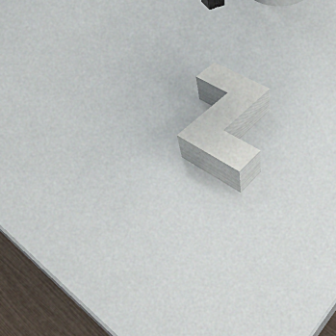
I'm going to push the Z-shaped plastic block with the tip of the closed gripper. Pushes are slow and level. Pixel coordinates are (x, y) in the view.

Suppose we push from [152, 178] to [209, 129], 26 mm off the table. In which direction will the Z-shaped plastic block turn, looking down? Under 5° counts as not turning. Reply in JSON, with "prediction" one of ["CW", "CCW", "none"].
{"prediction": "none"}
